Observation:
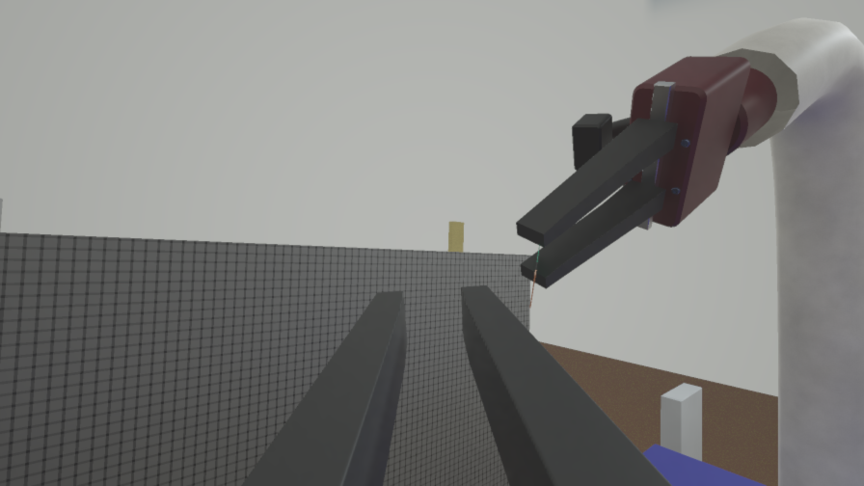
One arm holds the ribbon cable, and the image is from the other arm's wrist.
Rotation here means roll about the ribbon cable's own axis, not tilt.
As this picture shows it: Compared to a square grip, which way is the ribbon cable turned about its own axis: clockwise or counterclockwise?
clockwise
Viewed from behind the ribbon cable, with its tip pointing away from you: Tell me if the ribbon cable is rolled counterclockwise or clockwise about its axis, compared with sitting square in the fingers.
counterclockwise
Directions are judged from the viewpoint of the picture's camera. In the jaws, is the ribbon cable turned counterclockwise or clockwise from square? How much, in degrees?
9 degrees clockwise
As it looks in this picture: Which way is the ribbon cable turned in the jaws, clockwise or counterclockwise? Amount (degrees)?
9 degrees clockwise
